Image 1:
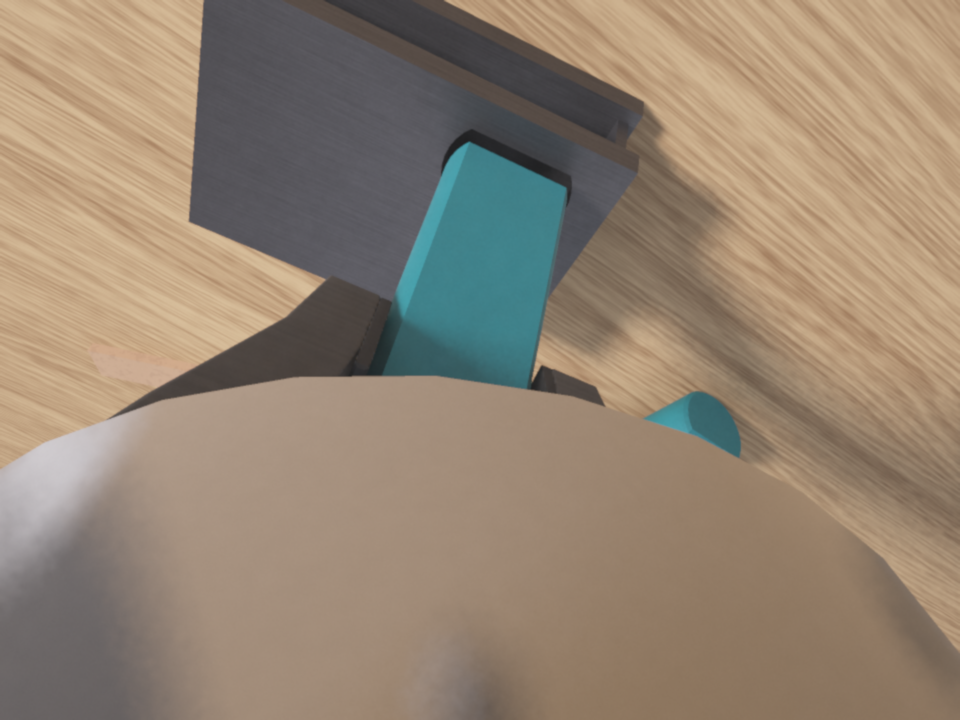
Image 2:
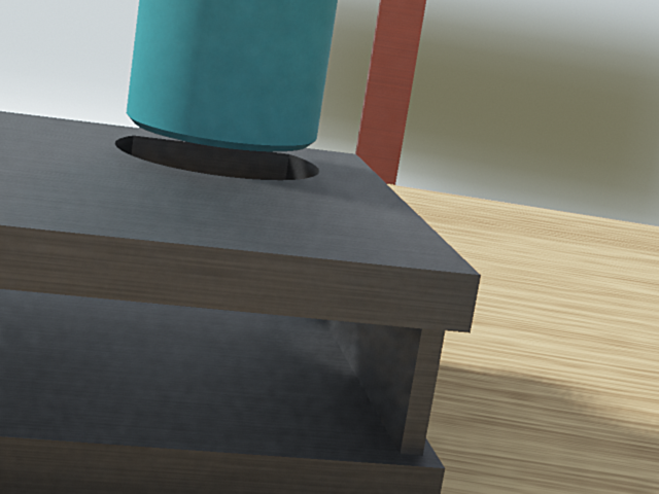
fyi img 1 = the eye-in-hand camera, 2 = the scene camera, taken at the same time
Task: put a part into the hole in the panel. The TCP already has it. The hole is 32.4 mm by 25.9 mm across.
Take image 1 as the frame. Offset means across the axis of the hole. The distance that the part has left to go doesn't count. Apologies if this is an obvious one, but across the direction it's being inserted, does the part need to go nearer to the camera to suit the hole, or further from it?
further
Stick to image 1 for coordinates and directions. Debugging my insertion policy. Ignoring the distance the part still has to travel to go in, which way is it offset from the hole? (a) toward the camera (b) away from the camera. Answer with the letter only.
a
